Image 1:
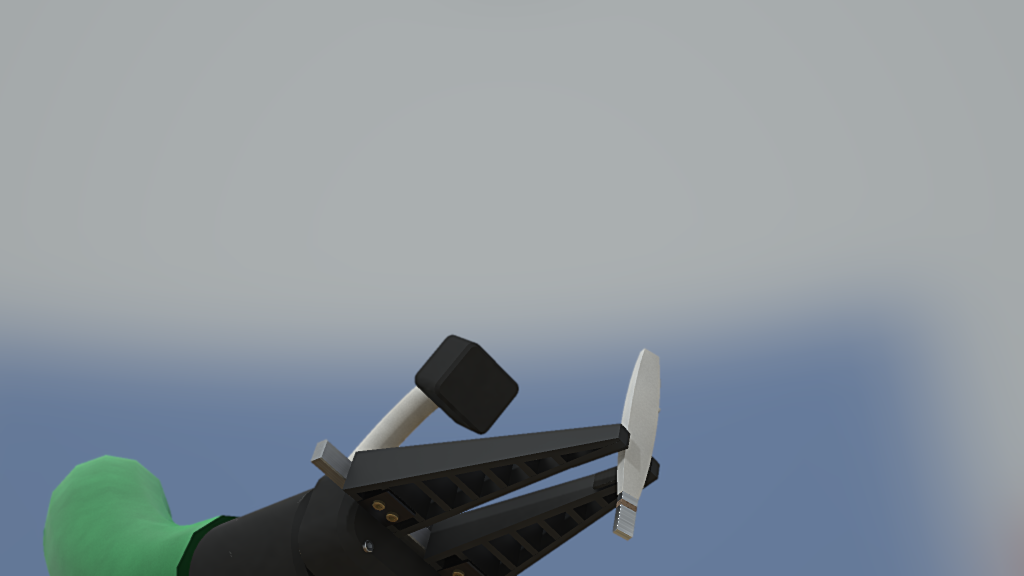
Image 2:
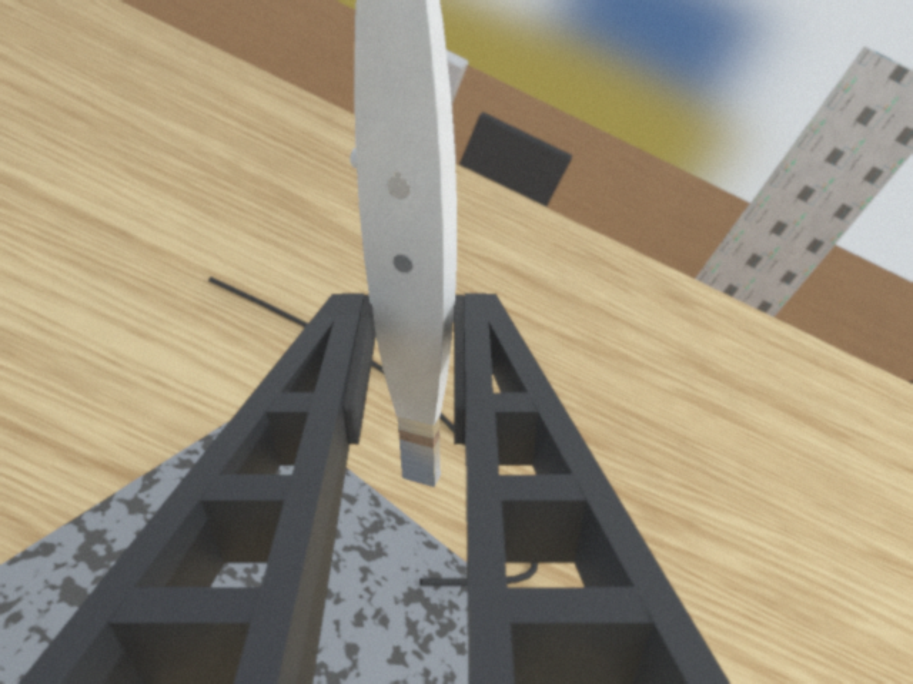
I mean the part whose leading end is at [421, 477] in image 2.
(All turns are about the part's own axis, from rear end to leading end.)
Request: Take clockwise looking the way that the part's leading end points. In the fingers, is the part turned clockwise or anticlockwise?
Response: Clockwise

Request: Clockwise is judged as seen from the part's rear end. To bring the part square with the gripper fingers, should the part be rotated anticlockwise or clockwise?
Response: Anticlockwise

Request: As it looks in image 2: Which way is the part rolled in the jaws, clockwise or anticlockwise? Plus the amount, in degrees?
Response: 19° clockwise

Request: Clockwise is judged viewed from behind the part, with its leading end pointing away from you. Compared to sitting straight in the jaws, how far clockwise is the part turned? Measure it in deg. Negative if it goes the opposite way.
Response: 19

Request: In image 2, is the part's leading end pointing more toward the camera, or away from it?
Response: Away
